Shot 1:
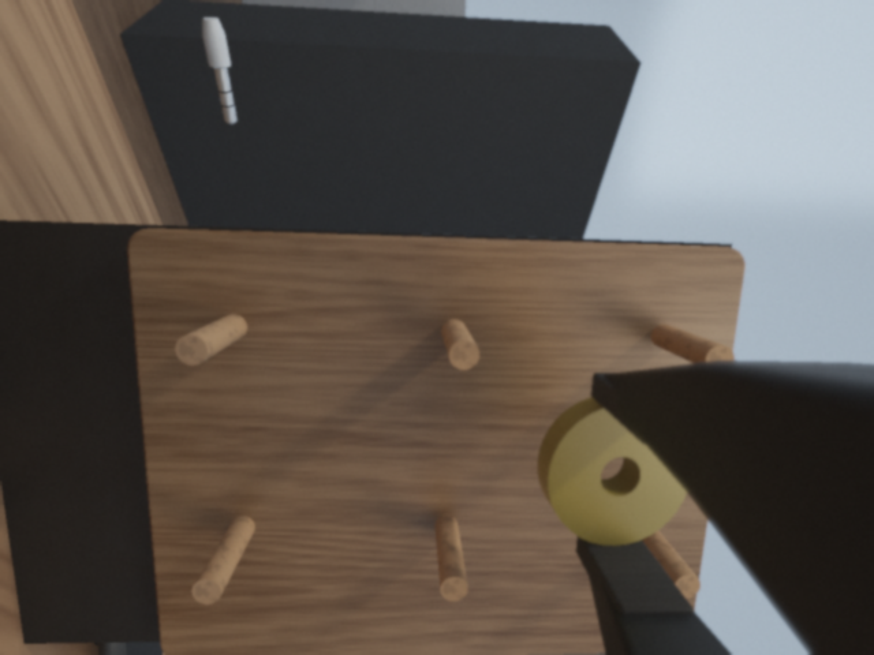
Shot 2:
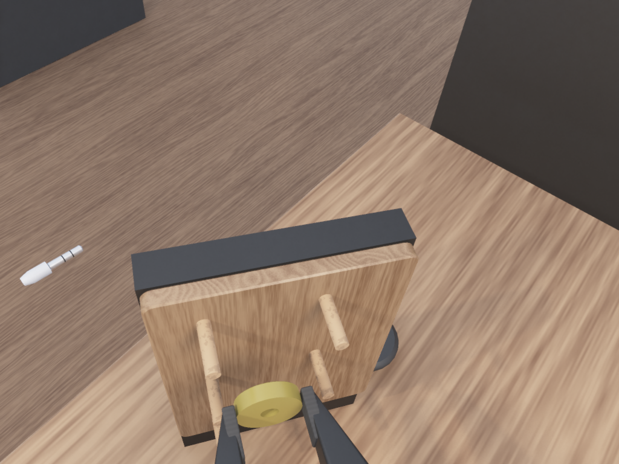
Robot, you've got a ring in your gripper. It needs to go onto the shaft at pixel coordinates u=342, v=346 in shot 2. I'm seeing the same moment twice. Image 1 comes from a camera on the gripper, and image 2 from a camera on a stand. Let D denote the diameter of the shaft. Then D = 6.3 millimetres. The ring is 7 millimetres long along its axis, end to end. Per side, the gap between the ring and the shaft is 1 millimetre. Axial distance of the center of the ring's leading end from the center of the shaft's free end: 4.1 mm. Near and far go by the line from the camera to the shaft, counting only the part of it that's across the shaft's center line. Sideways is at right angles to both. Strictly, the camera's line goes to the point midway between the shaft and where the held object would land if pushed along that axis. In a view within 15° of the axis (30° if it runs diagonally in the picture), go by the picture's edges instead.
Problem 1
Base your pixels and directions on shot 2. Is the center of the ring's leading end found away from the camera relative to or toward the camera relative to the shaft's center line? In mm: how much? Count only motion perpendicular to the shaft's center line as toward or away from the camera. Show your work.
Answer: Shot 2: leading end at [266, 396], shaft at [342, 346]
Shot 1: leading end at [604, 460], shaft at [687, 586]
Let g be the gap along the axis, d the offset away from shot 2's camera, and s the offset to the right in shot 2
s ≈ -37.3 mm
In shot 2 it looks 9.6 mm out along the axis: 0.92 g + 0.39 d + 0.03 s = 9.6
In shot 1 it looks 2.5 mm across the axis (right is positive): -0.87 d - 0.49 s = 2.5
Solving: g = 4.0 mm, d = 18.1 mm
Answer: 18.1 mm away
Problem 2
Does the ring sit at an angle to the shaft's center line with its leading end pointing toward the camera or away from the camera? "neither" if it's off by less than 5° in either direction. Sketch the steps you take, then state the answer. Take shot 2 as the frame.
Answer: Leading end at [266, 396]
10 mm back along its center line: [270, 418]
If it were straight, that would be at [271, 418]
The difference has a component of 0.4 px toward the camera
At about 0.79 px/mm, that's 0.4 / 0.79 = 0.5 mm
Its tail end leans asin(0.5 / 10) = 3° that way, so its leading end points away from the camera
Answer: neither
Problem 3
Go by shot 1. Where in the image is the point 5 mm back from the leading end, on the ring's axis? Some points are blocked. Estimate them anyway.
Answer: [615, 471]
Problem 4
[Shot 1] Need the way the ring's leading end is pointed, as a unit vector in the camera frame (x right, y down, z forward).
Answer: [-0.10, -0.15, 0.98]
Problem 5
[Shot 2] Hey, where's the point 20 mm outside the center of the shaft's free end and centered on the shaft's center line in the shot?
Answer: [357, 390]
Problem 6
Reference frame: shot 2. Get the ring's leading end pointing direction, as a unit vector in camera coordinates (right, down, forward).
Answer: [-0.24, -0.74, 0.63]
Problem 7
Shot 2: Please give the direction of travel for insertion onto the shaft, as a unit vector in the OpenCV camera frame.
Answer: [-0.28, -0.76, 0.58]
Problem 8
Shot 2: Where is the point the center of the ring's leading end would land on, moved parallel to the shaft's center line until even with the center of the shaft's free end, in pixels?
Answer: [264, 388]
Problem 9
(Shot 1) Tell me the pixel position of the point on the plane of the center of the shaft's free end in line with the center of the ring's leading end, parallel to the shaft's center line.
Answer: [597, 452]
